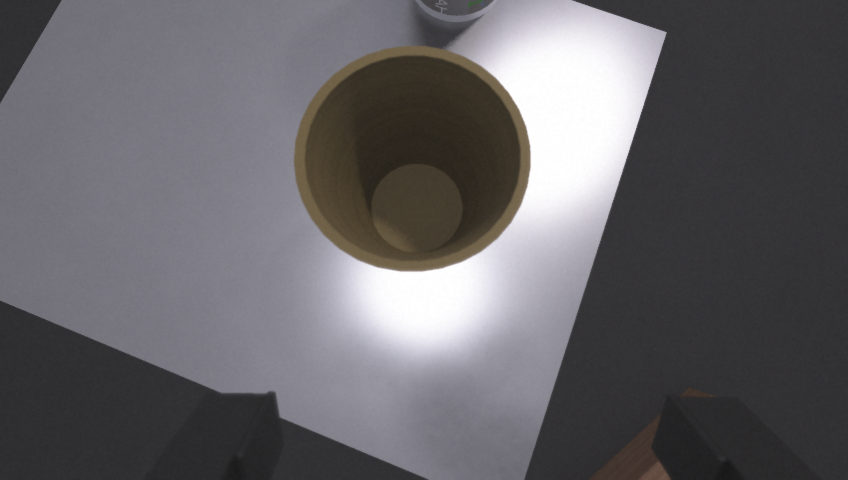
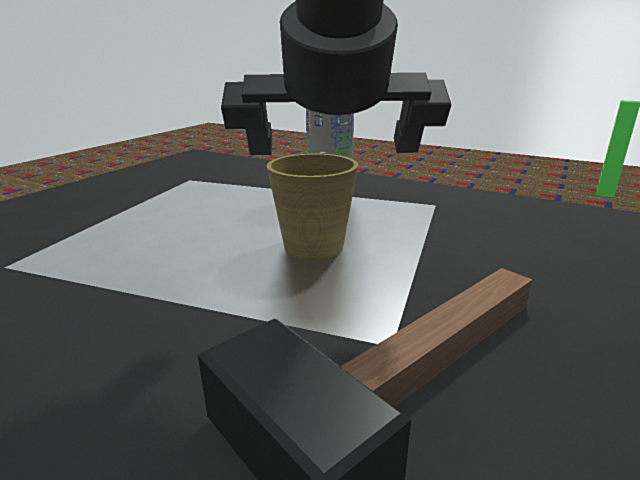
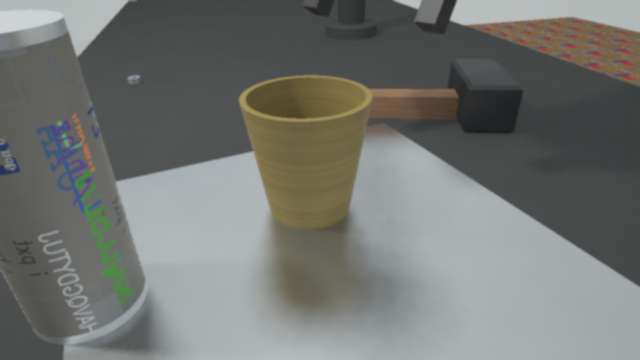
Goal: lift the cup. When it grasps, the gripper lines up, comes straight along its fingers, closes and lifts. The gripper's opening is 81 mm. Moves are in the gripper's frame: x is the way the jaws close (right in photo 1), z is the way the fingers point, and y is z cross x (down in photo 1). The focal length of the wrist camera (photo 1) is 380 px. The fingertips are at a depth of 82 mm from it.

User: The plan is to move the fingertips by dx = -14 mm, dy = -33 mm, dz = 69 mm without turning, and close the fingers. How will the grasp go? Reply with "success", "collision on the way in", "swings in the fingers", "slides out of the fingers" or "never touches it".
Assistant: success

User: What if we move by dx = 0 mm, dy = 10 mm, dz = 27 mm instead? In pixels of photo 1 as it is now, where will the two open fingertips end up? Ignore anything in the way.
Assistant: (318, 369) and (596, 371)

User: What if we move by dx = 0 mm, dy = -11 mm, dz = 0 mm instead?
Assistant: (273, 375) and (670, 378)

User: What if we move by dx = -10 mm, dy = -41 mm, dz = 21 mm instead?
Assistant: (245, 207) and (603, 210)

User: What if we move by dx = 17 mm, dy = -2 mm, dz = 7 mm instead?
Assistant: (365, 388) and (715, 391)

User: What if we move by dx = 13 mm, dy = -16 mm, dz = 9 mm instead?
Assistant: (345, 331) and (710, 334)

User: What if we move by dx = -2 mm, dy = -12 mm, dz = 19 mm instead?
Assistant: (294, 321) and (619, 323)

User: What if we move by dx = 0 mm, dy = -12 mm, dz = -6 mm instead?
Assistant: (261, 392) and (689, 396)
